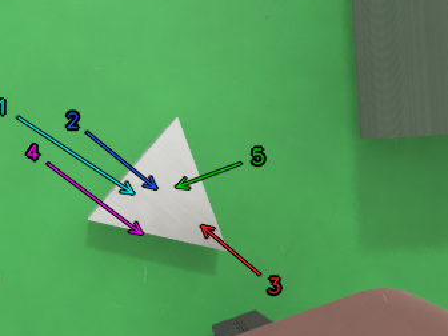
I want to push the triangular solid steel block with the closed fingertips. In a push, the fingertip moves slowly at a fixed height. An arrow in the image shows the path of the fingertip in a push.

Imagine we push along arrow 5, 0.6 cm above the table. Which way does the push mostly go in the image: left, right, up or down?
left

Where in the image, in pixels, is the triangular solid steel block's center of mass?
(161, 194)

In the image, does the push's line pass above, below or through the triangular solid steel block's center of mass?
Through it

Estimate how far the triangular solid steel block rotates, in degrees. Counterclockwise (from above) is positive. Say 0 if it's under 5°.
0
